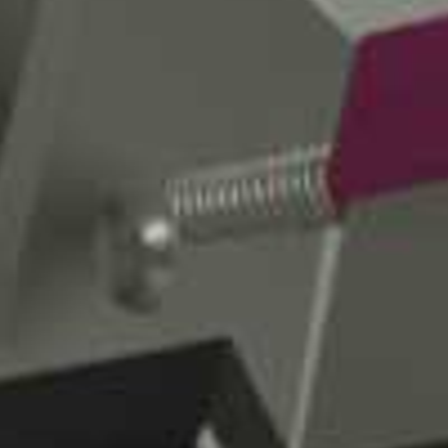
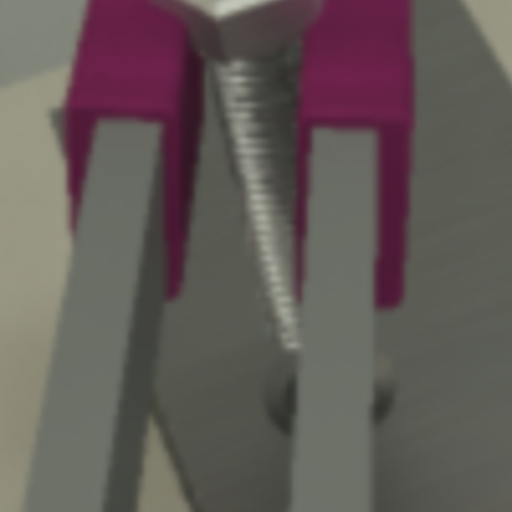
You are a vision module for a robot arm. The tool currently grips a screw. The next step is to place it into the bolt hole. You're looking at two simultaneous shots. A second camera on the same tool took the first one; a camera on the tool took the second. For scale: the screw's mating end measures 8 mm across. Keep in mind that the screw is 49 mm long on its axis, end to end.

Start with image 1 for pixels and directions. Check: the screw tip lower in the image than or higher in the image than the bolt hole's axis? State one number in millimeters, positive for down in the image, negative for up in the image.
-3

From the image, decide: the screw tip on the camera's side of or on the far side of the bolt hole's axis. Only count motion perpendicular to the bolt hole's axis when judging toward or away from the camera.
Far side

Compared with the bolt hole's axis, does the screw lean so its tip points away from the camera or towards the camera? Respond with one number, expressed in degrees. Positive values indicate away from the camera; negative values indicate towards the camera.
0

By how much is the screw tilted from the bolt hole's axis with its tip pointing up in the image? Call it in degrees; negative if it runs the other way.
0
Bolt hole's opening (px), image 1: (134, 253)
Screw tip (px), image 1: (187, 213)
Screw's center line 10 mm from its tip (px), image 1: (269, 197)
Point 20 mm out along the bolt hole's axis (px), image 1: (298, 223)
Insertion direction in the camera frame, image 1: [-0.90, 0.18, 0.39]
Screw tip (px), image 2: (309, 322)
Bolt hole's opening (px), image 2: (329, 389)
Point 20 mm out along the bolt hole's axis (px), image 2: (303, 258)
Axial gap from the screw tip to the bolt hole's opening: 6 mm
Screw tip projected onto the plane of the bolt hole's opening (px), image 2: (316, 359)
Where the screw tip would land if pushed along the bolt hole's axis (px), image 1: (141, 222)

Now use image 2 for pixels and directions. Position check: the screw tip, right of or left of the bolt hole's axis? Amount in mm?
1 mm left
